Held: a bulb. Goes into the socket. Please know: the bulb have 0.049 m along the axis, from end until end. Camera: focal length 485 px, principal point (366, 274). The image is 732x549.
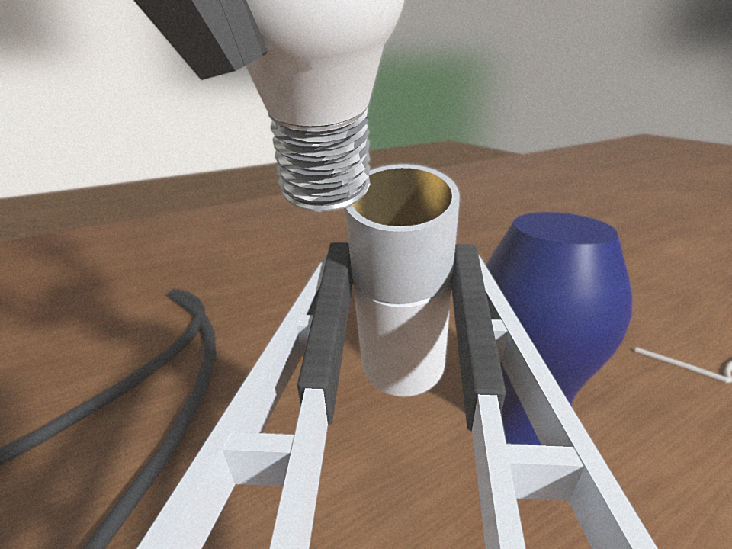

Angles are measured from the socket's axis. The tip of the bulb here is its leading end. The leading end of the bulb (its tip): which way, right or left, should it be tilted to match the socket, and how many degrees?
Right, 2°
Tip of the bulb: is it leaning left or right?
Left.
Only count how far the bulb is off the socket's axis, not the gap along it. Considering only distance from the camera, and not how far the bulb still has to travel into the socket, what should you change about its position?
Move it closer to the camera
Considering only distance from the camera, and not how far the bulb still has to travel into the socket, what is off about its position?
It is too far from the camera
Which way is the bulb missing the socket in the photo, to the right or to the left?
It's missing it to the left.
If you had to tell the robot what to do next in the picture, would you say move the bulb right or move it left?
I'd say move it right.
